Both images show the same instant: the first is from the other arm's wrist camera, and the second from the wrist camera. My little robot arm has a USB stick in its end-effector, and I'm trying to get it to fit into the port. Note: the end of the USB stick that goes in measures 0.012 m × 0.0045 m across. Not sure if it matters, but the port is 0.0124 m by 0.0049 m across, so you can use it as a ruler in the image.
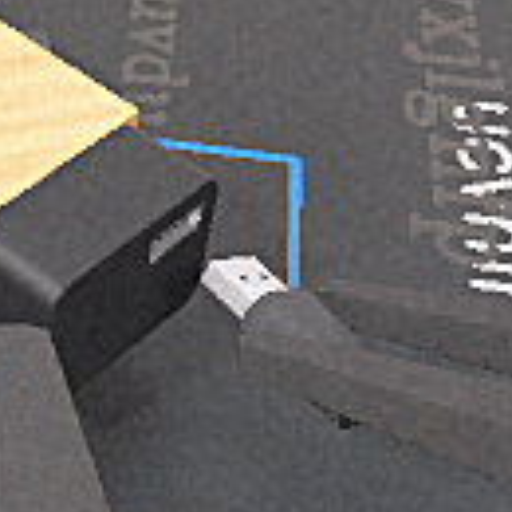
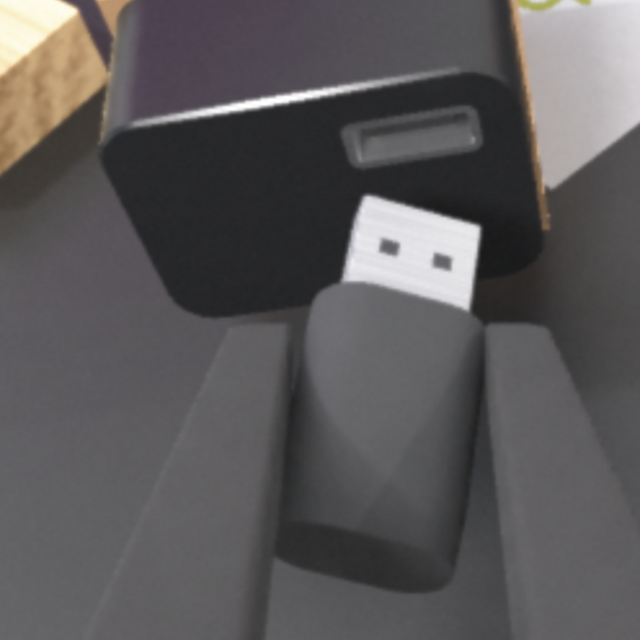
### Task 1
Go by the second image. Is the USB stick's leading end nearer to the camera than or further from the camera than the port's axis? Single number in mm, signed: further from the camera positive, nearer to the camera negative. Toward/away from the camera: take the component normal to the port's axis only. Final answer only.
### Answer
0
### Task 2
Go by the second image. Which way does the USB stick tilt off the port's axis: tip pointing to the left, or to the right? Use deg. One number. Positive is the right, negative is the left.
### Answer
10.3
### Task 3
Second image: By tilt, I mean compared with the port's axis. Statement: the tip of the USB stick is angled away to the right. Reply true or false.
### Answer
true
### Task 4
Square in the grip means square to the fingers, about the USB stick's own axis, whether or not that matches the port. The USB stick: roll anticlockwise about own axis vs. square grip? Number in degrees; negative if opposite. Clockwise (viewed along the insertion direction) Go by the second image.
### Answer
-14.2
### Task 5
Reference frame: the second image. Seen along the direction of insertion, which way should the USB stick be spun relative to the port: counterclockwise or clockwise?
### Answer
It should be spun counterclockwise.
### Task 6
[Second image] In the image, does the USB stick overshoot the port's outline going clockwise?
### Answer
Yes.
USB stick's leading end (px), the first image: [226, 267]
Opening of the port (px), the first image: [176, 232]
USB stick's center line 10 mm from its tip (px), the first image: [264, 303]
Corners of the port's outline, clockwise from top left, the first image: [155, 240], [200, 206], [196, 225], [152, 259]
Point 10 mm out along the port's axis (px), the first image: [219, 262]
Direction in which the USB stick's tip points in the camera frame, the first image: [-0.57, -0.62, 0.55]
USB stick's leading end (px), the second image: [417, 222]
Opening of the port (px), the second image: [412, 137]
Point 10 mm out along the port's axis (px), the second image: [416, 209]
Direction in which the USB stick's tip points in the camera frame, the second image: [0.15, -0.79, 0.59]
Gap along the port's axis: 12 mm
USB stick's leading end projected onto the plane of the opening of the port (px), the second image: [412, 138]
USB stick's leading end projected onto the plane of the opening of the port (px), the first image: [176, 233]
